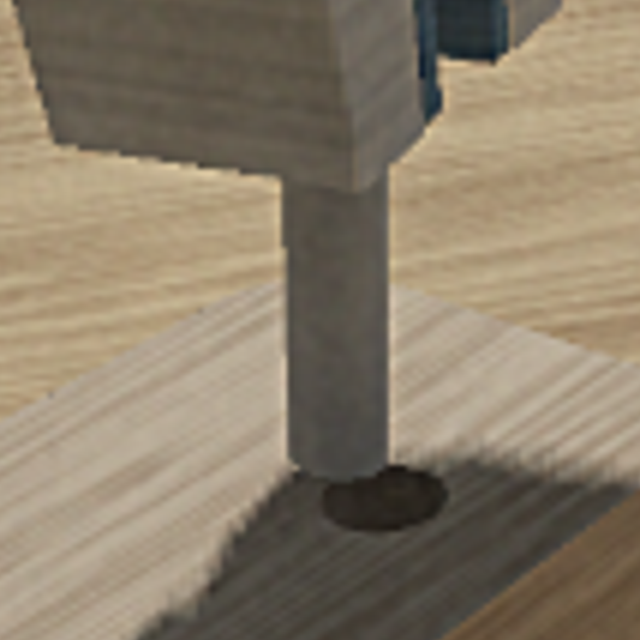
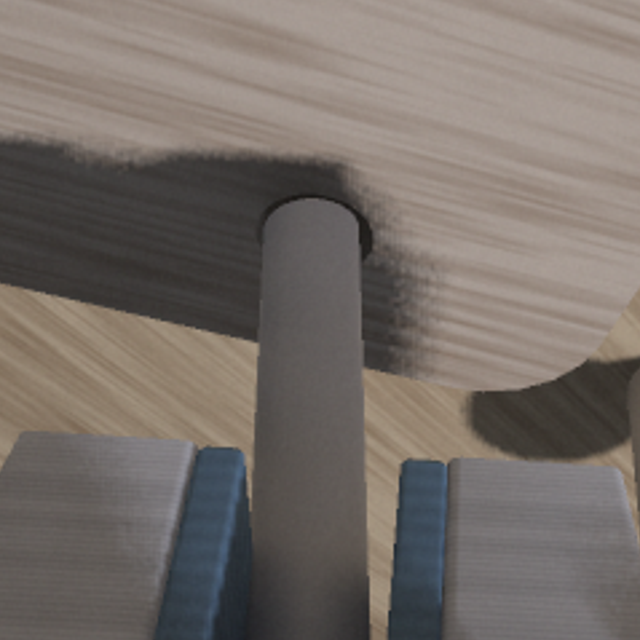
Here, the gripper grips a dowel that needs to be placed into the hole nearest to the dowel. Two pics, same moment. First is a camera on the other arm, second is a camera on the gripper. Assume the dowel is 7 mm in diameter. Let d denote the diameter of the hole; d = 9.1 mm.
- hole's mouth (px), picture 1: (383, 498)
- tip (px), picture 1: (338, 467)
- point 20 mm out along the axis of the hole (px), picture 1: (353, 226)
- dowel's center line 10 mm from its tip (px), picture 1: (336, 329)
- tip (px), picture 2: (311, 223)
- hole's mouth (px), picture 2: (314, 236)
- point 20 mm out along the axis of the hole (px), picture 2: (276, 460)
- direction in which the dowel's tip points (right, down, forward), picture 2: [-0.10, -0.70, 0.71]
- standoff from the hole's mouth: 1.8 mm
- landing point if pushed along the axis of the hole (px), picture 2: (314, 205)
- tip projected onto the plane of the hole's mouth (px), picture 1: (341, 490)
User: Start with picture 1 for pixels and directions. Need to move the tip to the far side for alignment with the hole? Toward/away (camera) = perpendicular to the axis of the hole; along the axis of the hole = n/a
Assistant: no
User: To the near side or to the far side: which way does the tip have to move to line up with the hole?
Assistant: near side
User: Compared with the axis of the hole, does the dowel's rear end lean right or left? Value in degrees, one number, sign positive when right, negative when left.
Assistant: 6
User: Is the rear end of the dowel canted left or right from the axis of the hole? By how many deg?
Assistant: 6 deg right
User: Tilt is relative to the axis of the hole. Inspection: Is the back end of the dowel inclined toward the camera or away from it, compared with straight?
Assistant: The back end is inclined 4° away from the camera.
